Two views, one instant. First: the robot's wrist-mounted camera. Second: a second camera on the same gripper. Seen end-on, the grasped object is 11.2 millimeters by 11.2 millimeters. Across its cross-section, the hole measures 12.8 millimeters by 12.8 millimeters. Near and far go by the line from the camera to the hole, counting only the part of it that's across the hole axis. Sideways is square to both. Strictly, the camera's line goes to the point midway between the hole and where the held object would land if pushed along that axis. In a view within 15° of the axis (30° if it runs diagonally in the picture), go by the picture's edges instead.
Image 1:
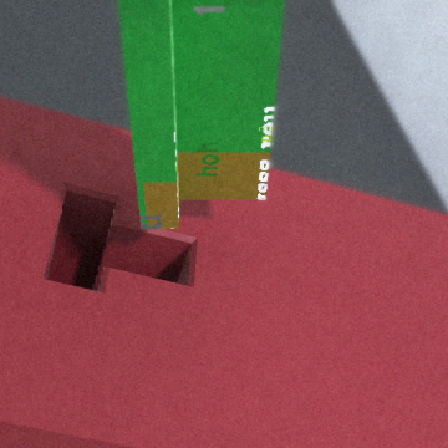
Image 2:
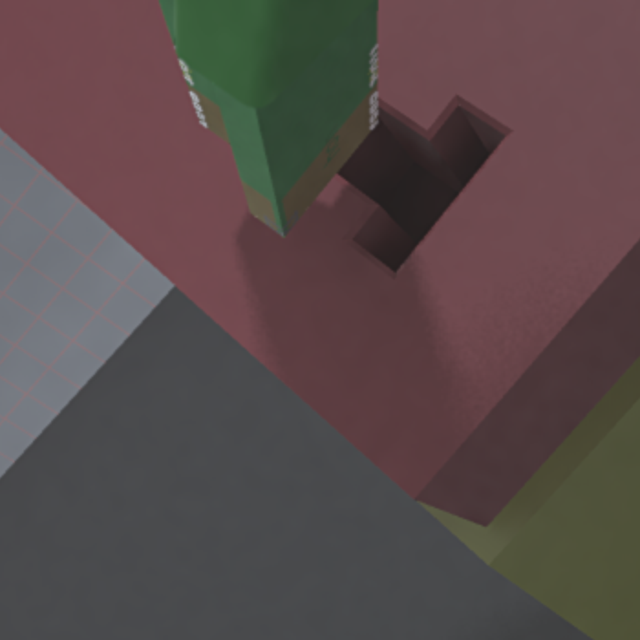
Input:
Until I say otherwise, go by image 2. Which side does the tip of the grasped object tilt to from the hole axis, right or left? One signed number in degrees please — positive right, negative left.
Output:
-15.1
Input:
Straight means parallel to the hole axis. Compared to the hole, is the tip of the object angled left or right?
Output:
Left.
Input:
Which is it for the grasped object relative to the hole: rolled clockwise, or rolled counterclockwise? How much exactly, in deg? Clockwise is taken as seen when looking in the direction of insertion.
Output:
4.1° counterclockwise
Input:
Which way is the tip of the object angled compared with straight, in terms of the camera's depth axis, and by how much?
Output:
Away from the camera, 13.4°
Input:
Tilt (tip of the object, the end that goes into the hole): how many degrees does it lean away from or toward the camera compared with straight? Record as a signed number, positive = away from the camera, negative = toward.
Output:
13.4°
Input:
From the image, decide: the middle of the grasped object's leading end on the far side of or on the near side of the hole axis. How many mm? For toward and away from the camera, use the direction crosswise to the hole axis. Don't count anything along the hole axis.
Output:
5.1 mm to the far side
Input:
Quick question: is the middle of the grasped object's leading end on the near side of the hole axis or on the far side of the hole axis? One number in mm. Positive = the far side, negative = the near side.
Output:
+5.1
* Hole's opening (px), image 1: x=124, y=244
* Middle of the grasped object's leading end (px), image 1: x=204, y=181
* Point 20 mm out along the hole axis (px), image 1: x=179, y=55
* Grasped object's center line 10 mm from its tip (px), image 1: x=204, y=101
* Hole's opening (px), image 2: x=388, y=161
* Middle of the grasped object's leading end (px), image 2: x=273, y=140
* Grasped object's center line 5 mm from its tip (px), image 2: x=267, y=109
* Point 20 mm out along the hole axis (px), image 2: x=282, y=37
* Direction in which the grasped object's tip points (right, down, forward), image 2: [0.16, 0.12, 0.98]
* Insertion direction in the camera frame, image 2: [0.49, 0.13, 0.86]
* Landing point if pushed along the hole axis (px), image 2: x=305, y=170
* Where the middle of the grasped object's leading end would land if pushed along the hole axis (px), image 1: x=186, y=229
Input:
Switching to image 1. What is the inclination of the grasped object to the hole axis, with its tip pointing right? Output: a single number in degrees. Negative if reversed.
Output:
+13.4
